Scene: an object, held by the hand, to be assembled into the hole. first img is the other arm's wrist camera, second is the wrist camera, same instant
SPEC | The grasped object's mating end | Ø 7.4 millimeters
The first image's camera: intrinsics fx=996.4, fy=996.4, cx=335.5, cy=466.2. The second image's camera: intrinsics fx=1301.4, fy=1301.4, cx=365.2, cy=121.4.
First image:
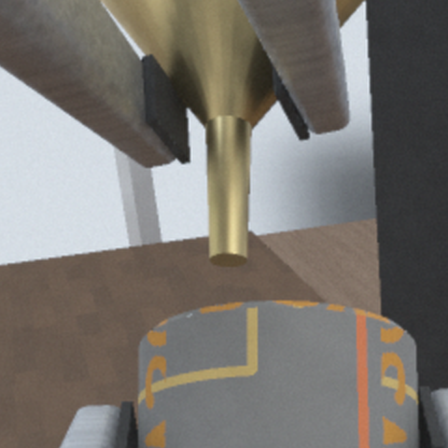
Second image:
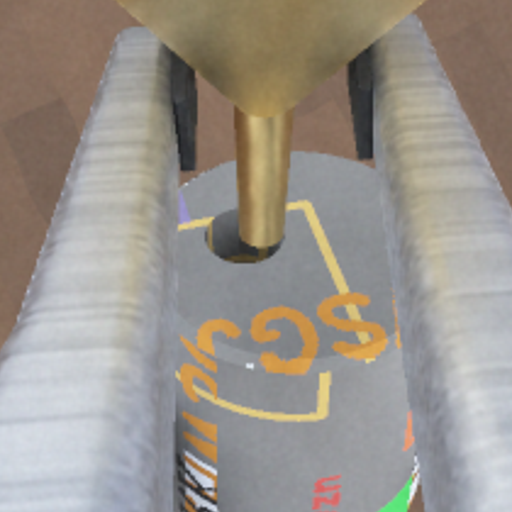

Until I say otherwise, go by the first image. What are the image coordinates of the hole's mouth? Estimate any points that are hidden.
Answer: (239, 351)

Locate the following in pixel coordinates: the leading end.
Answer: (228, 260)

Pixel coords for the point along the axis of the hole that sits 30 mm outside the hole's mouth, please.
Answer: (239, 180)

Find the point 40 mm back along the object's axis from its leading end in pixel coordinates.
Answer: (228, 26)

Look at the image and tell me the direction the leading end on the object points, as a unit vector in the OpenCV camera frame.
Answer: [0.02, 0.98, -0.17]

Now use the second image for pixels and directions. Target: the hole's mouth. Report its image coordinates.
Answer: (244, 235)

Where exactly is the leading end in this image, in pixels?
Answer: (261, 231)

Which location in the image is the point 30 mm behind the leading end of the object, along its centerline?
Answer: (265, 45)

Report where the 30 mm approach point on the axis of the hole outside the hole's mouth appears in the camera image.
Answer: (246, 67)

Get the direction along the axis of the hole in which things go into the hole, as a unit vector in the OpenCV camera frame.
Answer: [-0.07, 0.77, 0.63]

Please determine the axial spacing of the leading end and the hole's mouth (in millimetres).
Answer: 11 mm

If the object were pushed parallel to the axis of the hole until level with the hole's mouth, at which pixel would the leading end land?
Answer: (260, 291)

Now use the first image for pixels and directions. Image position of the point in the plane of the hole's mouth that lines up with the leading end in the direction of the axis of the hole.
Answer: (228, 331)

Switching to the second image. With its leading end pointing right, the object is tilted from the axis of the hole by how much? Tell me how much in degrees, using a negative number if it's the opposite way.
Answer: 0.0

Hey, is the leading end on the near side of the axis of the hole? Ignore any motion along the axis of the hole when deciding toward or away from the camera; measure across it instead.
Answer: Yes

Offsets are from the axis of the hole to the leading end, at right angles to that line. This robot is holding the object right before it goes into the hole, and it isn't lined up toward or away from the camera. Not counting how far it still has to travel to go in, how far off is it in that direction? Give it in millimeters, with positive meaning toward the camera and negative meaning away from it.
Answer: +11 mm

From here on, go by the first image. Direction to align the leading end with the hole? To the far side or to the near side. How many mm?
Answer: Far side, 11 mm

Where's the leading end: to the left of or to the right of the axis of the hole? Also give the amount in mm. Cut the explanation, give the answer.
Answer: Left, 2 mm

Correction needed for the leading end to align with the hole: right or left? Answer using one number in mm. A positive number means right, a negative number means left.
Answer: 2
